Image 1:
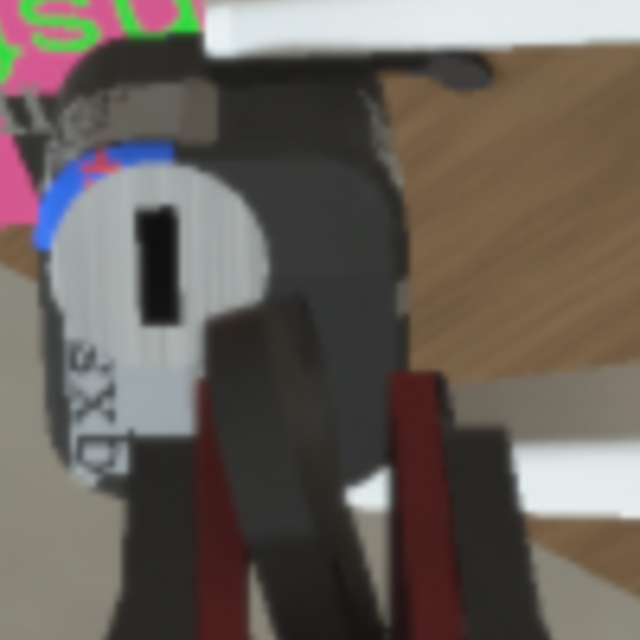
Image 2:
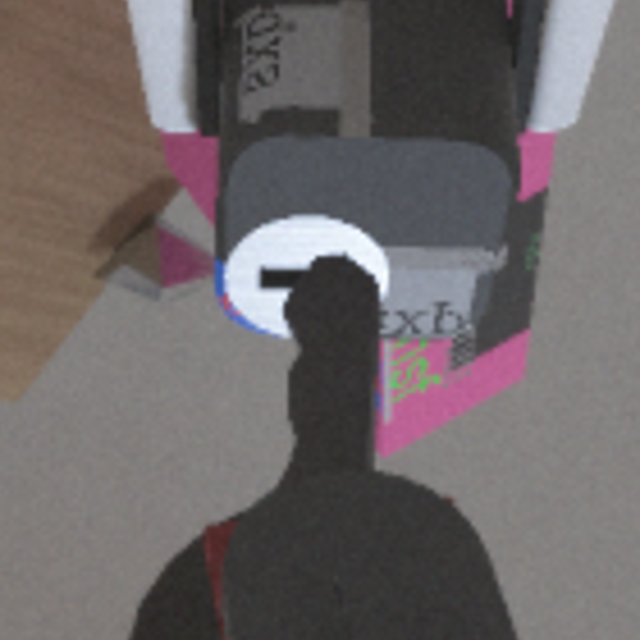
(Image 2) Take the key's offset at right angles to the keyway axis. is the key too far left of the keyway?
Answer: no
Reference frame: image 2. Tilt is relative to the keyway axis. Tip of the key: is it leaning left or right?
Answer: Right.
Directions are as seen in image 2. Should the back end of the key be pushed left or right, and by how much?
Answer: Right, 3°
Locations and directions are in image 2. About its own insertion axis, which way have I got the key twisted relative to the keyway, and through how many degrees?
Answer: Counterclockwise, through 16 degrees.
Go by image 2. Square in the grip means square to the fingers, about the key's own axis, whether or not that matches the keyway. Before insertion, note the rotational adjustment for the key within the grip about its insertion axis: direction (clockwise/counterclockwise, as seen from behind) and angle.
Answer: Clockwise, 16°
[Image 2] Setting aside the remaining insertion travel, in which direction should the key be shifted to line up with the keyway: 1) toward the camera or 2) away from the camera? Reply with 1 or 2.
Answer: 2
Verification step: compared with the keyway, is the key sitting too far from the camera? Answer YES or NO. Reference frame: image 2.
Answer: NO
